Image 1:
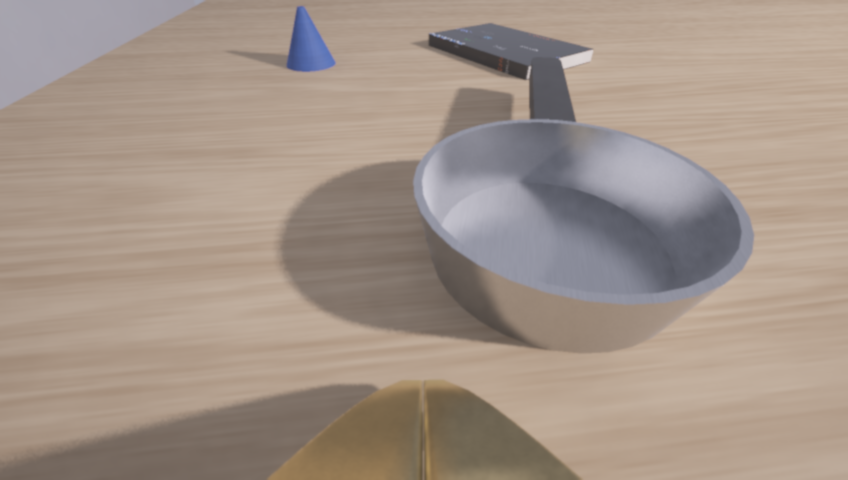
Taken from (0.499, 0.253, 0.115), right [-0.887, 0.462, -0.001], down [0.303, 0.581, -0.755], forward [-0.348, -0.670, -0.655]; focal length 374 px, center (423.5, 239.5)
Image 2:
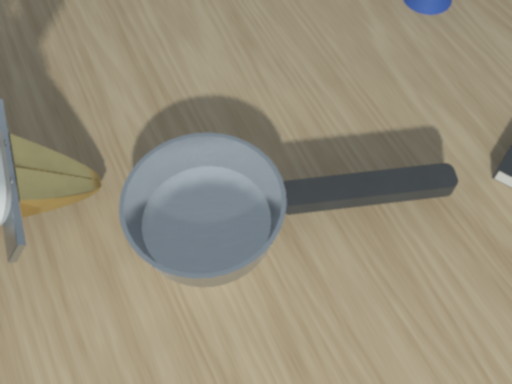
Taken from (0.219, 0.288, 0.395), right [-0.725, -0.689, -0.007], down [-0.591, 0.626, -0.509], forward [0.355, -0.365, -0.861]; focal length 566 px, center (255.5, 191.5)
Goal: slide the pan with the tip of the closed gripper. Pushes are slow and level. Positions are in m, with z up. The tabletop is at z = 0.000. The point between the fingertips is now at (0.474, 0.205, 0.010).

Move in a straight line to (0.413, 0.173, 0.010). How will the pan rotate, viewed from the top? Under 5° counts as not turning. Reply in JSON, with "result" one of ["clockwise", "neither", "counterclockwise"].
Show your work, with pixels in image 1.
The push goes from (422, 388) to (520, 255).
In image 1, it goes mostly up.
The center of mass is at (553, 210). Projected to the push's height, it's at (552, 215).
The push's line passes through the center of mass.
Pushing up, through the center of mass, slides it with almost no turn.
Answer: {"result": "neither"}

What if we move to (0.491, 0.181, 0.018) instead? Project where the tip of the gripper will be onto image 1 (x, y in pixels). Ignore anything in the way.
(339, 334)

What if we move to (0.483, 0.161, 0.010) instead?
(346, 297)

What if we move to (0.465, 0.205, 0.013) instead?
(452, 368)

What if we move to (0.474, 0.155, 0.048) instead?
(350, 196)

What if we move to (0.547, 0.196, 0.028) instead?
(100, 462)

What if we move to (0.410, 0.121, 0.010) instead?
(459, 192)

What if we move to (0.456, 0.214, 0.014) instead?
(494, 382)
